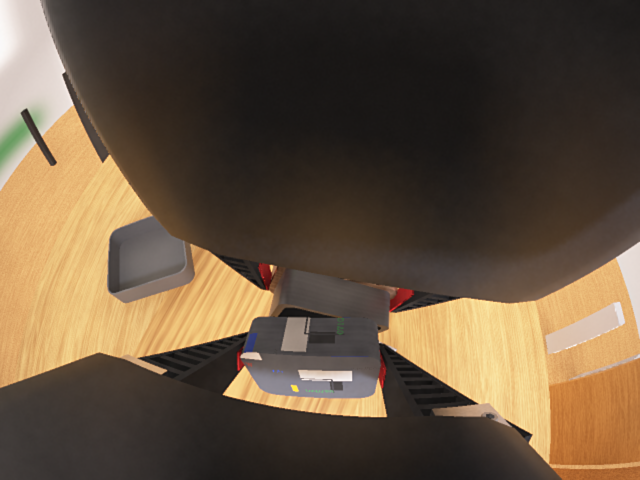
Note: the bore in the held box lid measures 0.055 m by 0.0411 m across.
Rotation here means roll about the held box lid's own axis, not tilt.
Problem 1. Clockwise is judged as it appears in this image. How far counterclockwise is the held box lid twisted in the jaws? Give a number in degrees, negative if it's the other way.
5
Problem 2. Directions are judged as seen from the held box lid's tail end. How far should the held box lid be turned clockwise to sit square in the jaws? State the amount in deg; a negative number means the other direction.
5
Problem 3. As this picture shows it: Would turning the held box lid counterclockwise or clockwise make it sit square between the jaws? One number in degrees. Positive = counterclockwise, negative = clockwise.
-5
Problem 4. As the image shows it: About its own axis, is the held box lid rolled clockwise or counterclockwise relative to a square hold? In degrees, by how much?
5 degrees counterclockwise
